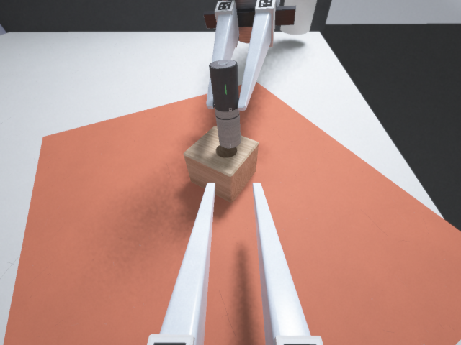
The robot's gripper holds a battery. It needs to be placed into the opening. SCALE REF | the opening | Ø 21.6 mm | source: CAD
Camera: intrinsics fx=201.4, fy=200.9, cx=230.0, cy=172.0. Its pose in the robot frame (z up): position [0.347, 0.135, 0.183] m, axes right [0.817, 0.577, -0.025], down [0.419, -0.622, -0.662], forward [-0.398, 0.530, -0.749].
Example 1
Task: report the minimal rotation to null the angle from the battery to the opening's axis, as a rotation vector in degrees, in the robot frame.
[2, 5, 0]
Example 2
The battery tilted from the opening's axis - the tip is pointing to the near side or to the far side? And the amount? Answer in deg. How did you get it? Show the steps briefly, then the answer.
If it were straight, the battery would be seen about 50° from end-on
It's seen about 55° from end-on
Its tail end leans 55 - 50 = 5° to the far side, so its tip points to the near side
=> 5° to the near side
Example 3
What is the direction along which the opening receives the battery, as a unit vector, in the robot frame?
[0.00, 0.00, -1.00]
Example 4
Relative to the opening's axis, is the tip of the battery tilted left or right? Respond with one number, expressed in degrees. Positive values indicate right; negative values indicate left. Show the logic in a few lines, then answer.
Tip at (230, 142)
50 mm back along its center line: (225, 90)
If it were straight, that would be at (228, 92)
The difference has a component of 2.7 px left
At about 1.26 px/mm, that's 2.7 / 1.26 = 2.1 mm
Its tail end leans asin(2.1 / 50) = 2° that way, so its tip points right
=> 2
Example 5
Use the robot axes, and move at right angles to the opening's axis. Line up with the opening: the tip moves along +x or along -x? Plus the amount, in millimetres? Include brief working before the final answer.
Move right ≈ -3.9 mm, along [0.79, 0.61, 0.00]
Move to the far side ≈ -1.4 mm, along [-0.61, 0.79, 0.00]
x: -3.9 × 0.79 + -1.4 × -0.61 = -2.2 mm
=> 2.2 mm -x
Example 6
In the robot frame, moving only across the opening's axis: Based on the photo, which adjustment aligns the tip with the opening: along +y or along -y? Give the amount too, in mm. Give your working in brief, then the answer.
Move right ≈ -3.9 mm, along [0.79, 0.61, 0.00]
Move to the far side ≈ -1.4 mm, along [-0.61, 0.79, 0.00]
y: -3.9 × 0.61 + -1.4 × 0.79 = -3.5 mm
=> 3.5 mm -y
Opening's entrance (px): (226, 150)
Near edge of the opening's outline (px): (226, 157)
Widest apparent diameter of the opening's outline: 22 px
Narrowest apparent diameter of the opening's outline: 14 px
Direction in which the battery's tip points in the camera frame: [0.07, 0.72, 0.69]
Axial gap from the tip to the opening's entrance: 9.3 mm
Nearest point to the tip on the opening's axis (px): (226, 143)
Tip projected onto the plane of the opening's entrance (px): (230, 149)
